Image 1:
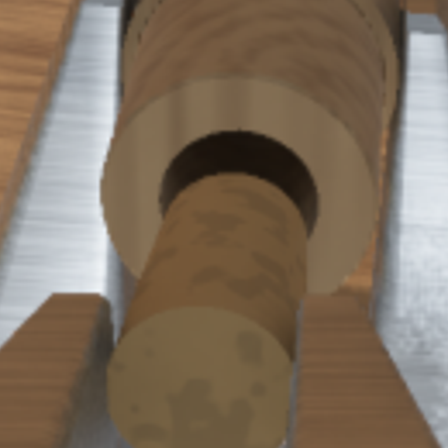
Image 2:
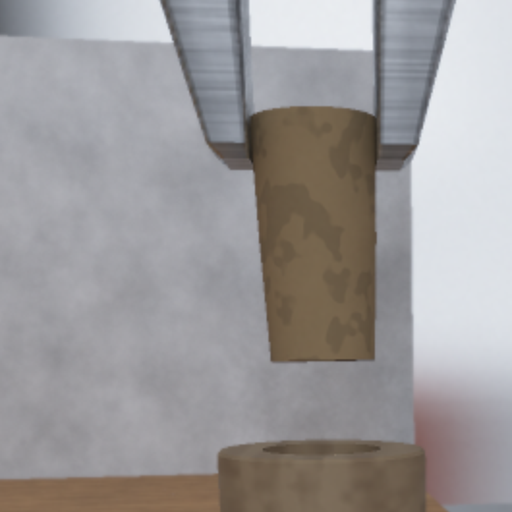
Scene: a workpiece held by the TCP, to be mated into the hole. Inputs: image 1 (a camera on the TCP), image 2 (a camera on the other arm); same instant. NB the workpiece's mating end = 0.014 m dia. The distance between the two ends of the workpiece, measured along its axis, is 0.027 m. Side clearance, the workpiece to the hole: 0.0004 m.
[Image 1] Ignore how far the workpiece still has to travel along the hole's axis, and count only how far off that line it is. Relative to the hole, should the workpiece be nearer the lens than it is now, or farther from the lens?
Farther
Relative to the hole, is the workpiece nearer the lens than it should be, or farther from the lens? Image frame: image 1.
Nearer
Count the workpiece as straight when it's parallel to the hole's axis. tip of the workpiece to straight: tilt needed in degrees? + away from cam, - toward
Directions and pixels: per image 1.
-2°
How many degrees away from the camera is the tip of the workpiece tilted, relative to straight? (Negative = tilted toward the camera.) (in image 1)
2°
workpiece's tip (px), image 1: [234, 240]
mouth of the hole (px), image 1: [239, 202]
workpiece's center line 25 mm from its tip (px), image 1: [205, 377]
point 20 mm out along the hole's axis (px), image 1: [221, 309]
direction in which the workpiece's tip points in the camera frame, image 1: [0.00, -0.45, 0.89]
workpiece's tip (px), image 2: [323, 360]
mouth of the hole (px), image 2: [321, 448]
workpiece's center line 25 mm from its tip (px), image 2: [313, 141]
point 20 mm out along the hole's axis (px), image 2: [316, 279]
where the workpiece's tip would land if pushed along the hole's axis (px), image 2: [325, 447]
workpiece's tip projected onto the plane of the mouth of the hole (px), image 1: [243, 187]
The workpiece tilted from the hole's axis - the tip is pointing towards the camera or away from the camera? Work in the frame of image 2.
towards
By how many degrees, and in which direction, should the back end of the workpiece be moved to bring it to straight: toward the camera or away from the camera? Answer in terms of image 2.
2°, toward the camera
